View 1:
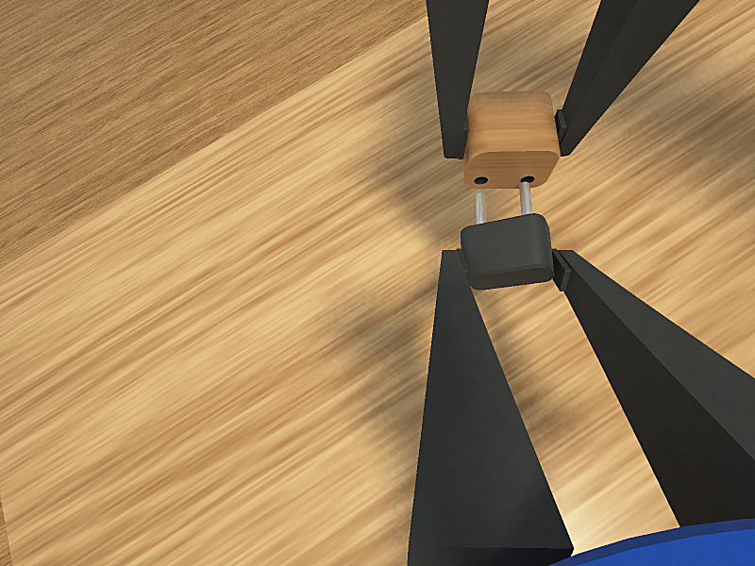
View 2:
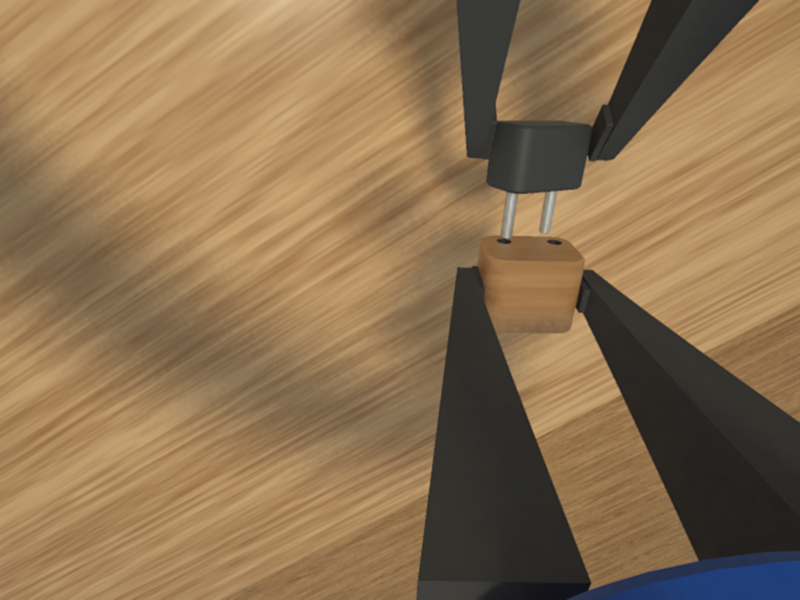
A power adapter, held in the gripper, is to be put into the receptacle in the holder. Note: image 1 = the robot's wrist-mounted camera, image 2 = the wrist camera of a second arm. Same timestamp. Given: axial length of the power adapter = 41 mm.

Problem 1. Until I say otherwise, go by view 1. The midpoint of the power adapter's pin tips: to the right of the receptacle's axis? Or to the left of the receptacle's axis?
left

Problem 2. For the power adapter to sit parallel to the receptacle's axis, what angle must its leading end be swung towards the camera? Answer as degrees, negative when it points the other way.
-1

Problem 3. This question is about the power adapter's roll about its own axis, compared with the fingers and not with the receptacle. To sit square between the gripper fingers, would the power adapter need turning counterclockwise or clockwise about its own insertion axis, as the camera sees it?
Clockwise

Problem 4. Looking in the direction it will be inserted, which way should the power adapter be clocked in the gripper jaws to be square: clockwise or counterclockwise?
Clockwise

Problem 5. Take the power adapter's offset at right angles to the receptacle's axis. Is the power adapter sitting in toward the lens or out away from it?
out

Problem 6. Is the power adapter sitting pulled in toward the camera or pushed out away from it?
Pushed out away from the camera, 6 mm.

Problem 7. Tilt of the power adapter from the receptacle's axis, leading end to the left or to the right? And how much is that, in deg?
right, 1°

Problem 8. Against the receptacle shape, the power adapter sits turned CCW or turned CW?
CCW

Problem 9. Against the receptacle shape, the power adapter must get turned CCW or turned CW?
CW
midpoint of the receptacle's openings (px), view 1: (504, 180)
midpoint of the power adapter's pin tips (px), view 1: (501, 189)
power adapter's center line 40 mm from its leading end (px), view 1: (507, 277)
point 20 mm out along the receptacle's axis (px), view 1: (508, 222)
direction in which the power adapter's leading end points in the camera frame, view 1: [0.03, -0.94, 0.33]
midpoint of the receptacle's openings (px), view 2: (529, 241)
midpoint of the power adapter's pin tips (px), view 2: (525, 235)
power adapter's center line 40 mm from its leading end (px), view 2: (542, 125)
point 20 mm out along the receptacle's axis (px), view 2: (537, 188)
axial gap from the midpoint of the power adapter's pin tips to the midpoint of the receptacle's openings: 1 mm
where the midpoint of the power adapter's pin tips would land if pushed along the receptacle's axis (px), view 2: (525, 236)
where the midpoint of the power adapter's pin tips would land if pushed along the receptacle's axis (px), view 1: (501, 188)

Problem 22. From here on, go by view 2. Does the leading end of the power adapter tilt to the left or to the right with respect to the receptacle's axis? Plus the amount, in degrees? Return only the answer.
left, 1°
